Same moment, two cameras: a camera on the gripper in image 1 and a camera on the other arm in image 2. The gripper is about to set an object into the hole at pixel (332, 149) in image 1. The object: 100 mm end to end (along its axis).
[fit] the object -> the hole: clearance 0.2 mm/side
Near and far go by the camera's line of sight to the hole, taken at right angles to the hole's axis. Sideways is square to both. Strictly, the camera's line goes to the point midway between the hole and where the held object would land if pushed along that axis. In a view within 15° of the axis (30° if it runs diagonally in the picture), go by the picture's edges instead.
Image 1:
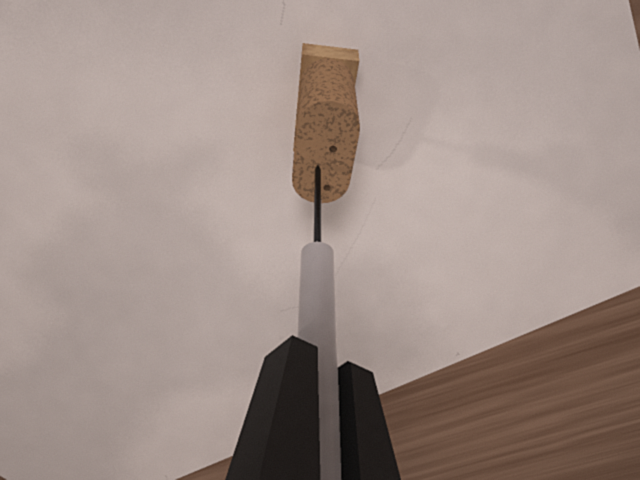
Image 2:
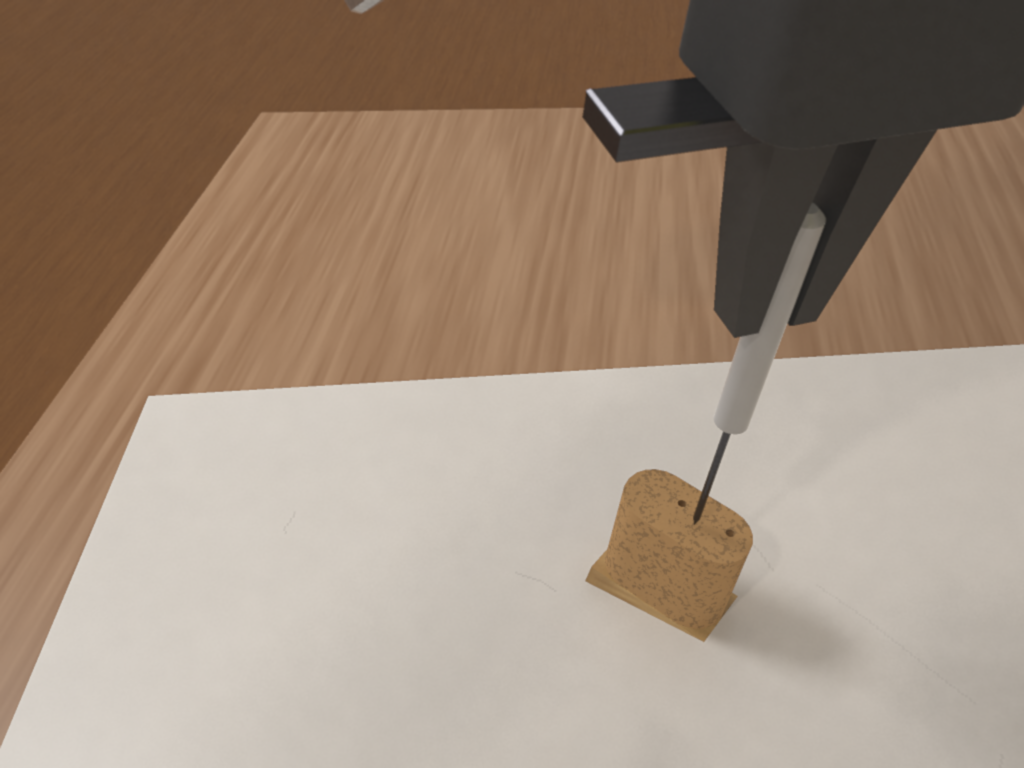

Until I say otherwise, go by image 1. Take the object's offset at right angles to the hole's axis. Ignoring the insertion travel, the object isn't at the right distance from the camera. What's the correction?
Bring it closer to the camera.
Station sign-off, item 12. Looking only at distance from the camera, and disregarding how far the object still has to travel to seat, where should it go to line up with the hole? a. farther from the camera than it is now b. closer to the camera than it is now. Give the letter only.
b
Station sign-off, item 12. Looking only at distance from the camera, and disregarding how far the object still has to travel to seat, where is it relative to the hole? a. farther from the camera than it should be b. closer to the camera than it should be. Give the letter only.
a
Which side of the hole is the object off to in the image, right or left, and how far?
Left, 4.7 mm
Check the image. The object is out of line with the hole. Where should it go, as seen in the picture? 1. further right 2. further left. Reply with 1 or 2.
1
